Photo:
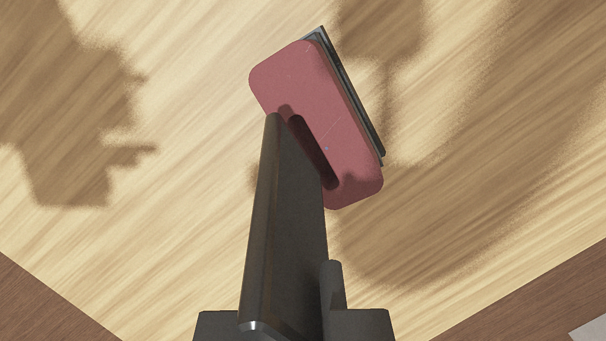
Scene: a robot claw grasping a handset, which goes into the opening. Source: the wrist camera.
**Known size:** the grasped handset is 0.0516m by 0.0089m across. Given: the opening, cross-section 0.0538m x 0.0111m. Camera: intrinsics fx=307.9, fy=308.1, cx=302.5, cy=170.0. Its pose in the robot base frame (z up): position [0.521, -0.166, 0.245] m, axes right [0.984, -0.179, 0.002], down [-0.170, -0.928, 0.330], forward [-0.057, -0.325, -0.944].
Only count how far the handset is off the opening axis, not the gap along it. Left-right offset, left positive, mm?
12 mm

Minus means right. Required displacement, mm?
-12 mm

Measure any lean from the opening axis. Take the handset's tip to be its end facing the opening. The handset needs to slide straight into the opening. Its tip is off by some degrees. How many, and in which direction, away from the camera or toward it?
13.2 degrees, toward the camera.

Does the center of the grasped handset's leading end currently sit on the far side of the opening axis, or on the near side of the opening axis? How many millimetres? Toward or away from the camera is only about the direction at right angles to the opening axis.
6 mm to the near side

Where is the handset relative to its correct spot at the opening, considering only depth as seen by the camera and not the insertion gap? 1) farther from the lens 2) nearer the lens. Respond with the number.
2

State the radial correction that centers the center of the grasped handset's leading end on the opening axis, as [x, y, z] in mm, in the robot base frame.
[7.3, -10.7, 0.5]

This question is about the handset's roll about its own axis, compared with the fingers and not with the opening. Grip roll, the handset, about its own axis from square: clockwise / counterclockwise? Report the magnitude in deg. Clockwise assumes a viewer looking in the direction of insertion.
29.7 deg counterclockwise

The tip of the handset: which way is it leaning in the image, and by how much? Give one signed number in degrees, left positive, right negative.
13.0°

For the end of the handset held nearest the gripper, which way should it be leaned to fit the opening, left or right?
left

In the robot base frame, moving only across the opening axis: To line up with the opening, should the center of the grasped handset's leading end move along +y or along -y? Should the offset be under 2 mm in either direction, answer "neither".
-y

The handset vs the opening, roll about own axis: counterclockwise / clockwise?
Clockwise
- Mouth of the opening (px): (313, 154)
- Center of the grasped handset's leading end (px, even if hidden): (295, 148)
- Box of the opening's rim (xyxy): [283, 112, 341, 192]
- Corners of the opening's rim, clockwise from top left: (283, 120), (299, 112), (341, 185), (326, 192)
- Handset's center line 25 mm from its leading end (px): (295, 177)
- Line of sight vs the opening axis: 21.2 deg
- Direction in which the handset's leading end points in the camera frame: [-0.02, -0.64, 0.77]
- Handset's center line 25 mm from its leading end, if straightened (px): (287, 164)
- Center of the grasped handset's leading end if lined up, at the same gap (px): (311, 163)
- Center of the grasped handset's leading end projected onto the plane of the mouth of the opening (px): (298, 139)
